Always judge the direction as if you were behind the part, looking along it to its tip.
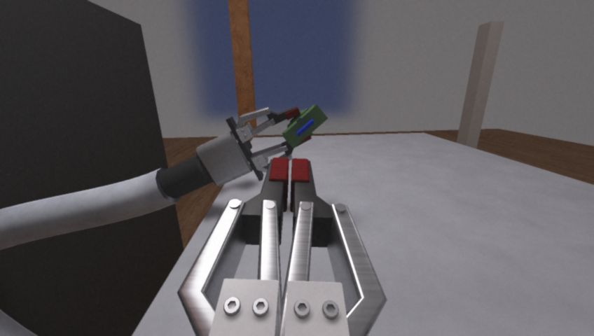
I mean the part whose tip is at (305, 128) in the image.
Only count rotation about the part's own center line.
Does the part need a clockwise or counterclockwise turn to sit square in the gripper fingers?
counterclockwise
